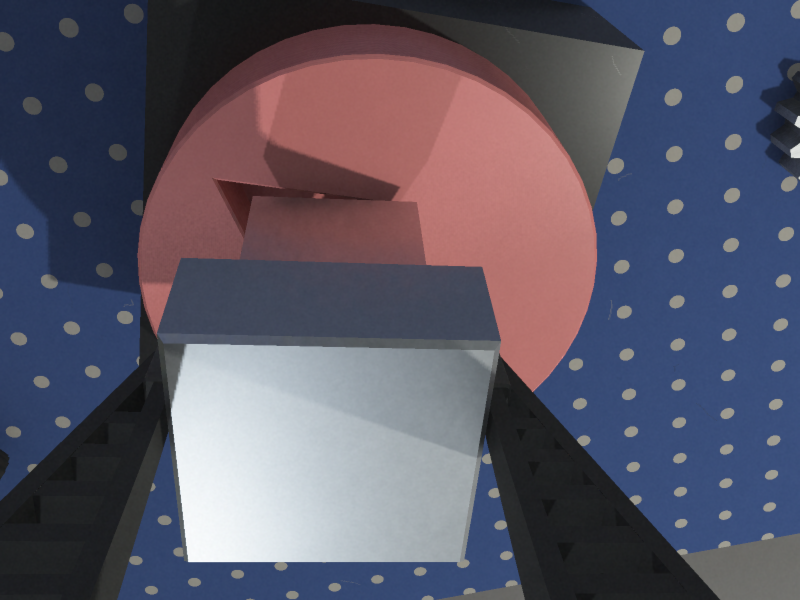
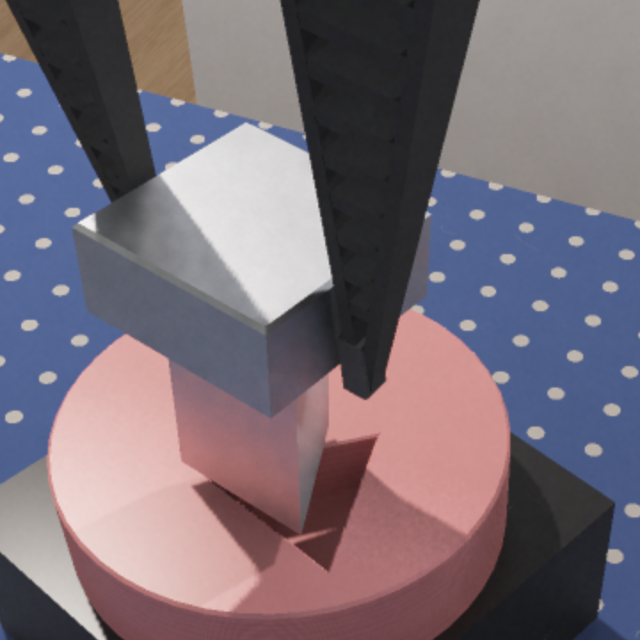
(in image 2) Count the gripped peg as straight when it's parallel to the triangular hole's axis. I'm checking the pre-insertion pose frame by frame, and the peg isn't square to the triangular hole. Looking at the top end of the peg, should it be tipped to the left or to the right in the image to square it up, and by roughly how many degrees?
To the left, about 2.6°
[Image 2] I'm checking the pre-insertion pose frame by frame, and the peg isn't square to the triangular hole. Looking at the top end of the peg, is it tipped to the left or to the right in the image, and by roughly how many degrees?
To the right, about 2.6°
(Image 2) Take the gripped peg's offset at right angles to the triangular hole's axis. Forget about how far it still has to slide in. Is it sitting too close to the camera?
No
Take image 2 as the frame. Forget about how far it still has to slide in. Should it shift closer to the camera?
Yes
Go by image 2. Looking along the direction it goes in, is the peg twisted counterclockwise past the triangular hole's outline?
Yes.
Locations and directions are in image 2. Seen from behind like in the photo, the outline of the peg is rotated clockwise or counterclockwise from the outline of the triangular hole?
counterclockwise
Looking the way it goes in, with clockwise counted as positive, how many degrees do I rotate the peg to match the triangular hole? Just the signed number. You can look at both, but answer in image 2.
+6.5
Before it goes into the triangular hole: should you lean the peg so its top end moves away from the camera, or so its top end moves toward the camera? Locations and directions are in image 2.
toward
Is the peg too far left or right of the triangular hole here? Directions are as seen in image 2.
left
